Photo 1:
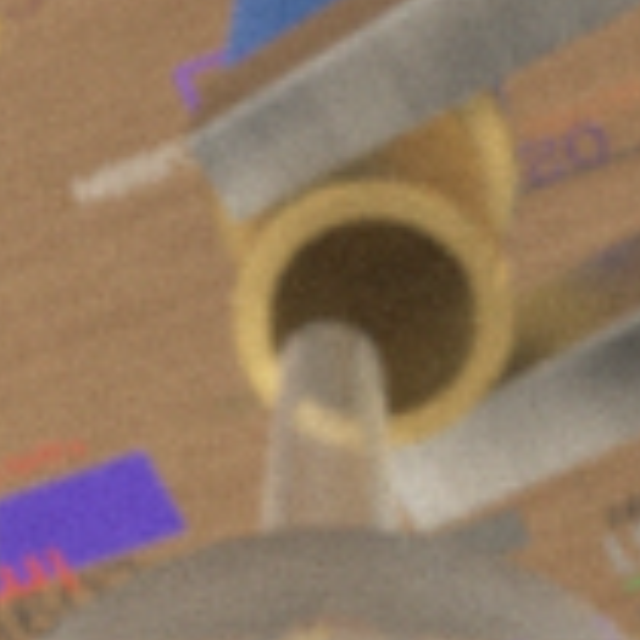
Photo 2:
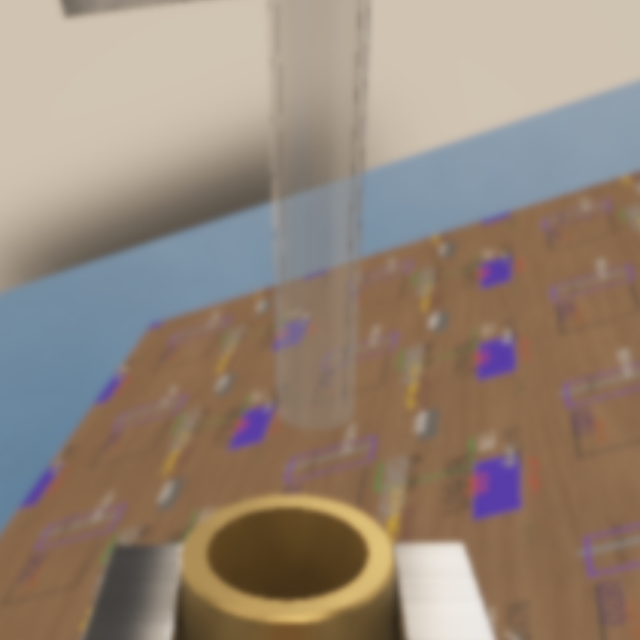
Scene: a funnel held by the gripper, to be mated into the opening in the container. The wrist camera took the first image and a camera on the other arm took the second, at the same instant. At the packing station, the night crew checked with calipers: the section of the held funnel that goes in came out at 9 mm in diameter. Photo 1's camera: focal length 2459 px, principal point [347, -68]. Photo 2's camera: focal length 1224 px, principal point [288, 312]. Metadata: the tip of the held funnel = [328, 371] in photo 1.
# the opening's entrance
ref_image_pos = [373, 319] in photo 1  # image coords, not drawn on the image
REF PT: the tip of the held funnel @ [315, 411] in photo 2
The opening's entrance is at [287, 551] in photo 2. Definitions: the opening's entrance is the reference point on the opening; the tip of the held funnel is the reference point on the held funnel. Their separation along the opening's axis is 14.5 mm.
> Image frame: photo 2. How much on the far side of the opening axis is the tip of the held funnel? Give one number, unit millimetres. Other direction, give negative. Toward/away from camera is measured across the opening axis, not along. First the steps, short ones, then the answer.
Photo 2: tip at [315, 411], opening at [287, 551]
Photo 1: tip at [328, 371], opening at [373, 319]
Let g be the gap along the axis, d the offset away from photo 2's camera, and s the offset to the right in photo 2
s ≈ 2.7 mm
In photo 2 it looks 13.3 mm out along the axis: 0.82 g + 0.57 d - 0.01 s = 13.3
In photo 1 it looks -3.4 mm across the axis (right is positive): -0.91 d - 0.42 s = -3.4
Solving: g = 14.5 mm, d = 2.5 mm
Final answer: 2.5
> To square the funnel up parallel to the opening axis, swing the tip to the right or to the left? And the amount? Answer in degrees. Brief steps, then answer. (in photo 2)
Tip at [315, 411]
30 mm back along its center line: [318, 108]
If it were straight, that would be at [318, 108]
The difference has a component of 0.0 px to the right
At about 11.43 px/mm, that's 0.0 / 11.43 = 0.0 mm
Its back end leans asin(0.0 / 30) = 0° that way
Final answer: 0°
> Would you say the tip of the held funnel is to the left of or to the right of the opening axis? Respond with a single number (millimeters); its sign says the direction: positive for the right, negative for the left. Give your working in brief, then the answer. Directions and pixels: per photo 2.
Tip at [315, 411], opening at [287, 551]
Gap along the axis ≈ 14.5 mm
Pushed straight in, it lands at [314, 537]
Its miss has a component of 26.7 px to the right
Scale that way ≈ 9.88 px/mm
Offset = 26.7 / 9.88 = 2.7 mm
Final answer: 2.7
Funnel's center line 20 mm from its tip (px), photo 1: [330, 483]
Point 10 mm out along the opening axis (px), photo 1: [376, 364]
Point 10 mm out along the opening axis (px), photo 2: [287, 464]
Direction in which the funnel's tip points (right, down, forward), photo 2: [0.00, 0.92, 0.40]
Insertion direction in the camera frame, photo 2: [0.00, 0.92, 0.40]
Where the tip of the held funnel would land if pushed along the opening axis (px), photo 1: [327, 305]
